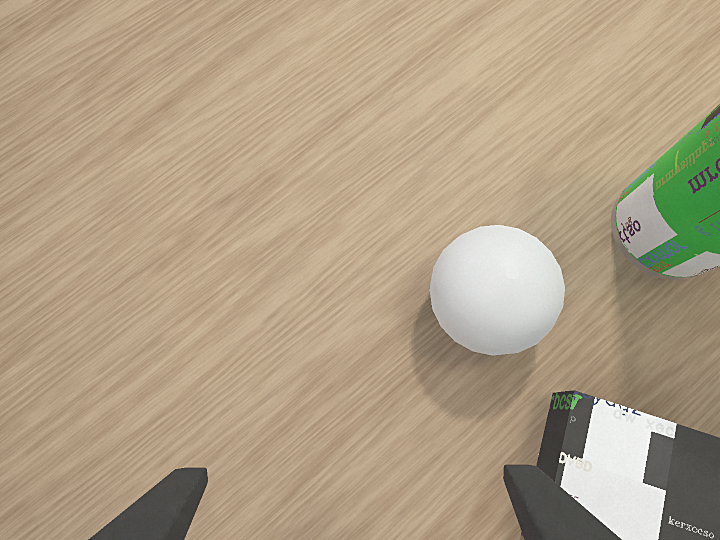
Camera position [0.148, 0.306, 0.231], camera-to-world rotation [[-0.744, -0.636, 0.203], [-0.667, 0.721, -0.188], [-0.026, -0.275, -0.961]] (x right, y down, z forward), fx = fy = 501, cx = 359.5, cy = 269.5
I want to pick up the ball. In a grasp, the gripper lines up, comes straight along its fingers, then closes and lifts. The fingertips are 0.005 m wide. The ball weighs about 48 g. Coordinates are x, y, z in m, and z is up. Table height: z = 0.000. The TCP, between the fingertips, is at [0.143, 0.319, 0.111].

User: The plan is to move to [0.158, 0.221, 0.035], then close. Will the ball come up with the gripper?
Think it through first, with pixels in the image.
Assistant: Open fingertips: [413, 236] and [574, 233]
Their height above the table: 0.035 m
Way in: clear.
The fingers overlap it by 0.020 m from their tips.
They meet a corner or a slope.
That's too steep for friction to hold.
Answer: No
